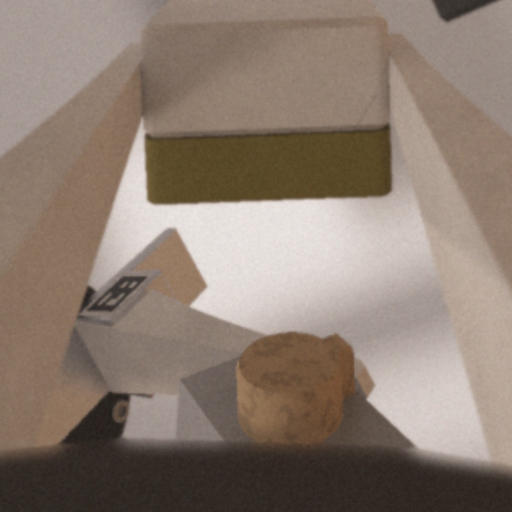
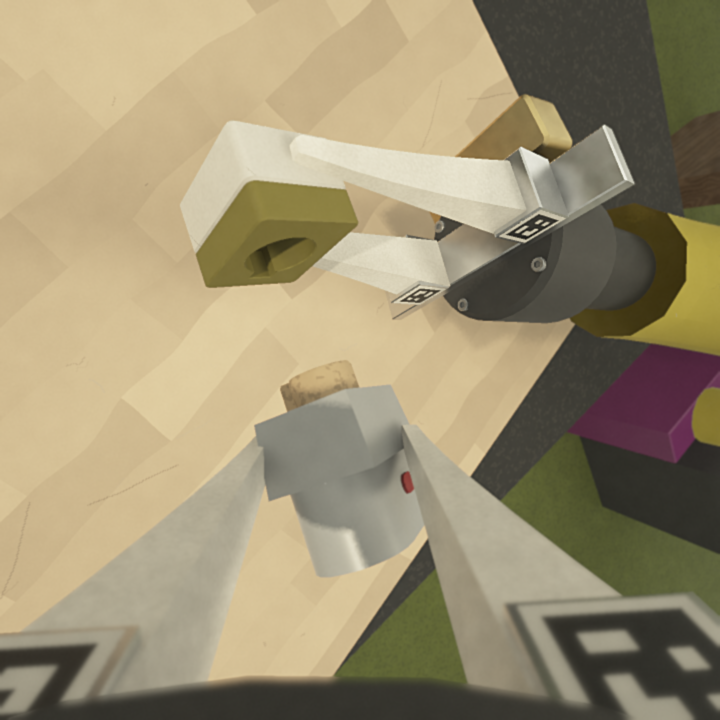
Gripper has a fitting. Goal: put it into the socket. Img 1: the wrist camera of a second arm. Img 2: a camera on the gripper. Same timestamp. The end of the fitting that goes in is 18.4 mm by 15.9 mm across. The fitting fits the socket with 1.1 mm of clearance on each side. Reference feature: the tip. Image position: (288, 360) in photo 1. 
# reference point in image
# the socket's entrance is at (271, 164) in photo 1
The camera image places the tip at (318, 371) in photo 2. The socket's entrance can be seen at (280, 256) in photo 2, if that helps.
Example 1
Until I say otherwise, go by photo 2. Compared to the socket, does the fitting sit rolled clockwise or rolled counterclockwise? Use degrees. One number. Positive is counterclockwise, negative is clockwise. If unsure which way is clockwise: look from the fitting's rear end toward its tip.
-29.9
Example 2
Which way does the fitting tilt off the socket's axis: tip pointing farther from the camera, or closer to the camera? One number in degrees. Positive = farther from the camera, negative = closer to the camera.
0.0
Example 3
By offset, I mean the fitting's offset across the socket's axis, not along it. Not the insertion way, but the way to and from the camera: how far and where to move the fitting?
1.8 mm closer to the camera
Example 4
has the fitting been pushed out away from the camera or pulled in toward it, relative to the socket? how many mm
pushed out away from the camera, 1.8 mm
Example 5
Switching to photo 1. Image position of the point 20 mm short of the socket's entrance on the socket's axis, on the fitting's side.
(275, 294)
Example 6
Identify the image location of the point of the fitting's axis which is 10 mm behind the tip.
(291, 424)
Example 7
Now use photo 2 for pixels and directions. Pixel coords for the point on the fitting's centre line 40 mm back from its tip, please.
(375, 534)
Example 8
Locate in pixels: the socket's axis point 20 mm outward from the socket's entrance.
(306, 331)
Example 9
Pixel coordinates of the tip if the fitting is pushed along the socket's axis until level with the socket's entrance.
(280, 259)
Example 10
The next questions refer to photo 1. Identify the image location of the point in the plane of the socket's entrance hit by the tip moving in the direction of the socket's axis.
(282, 166)
